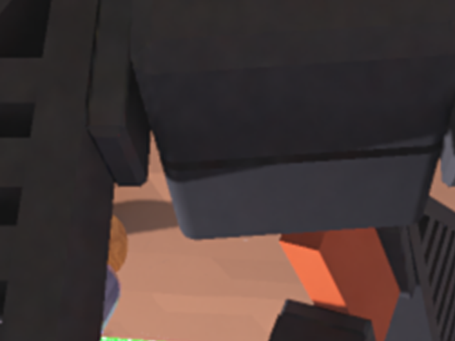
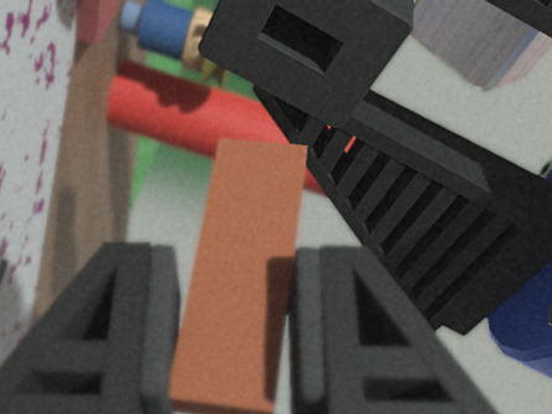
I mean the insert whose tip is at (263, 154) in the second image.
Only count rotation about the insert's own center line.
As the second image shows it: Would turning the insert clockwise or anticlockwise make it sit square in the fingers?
clockwise
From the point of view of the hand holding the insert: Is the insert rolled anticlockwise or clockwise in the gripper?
anticlockwise
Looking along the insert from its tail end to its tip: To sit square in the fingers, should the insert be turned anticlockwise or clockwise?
clockwise
